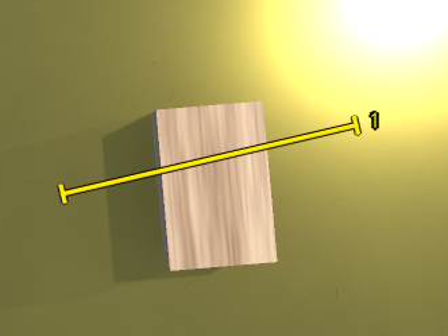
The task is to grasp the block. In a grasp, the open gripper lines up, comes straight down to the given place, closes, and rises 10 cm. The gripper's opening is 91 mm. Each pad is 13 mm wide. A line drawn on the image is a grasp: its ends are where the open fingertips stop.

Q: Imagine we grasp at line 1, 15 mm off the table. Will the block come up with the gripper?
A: Yes.
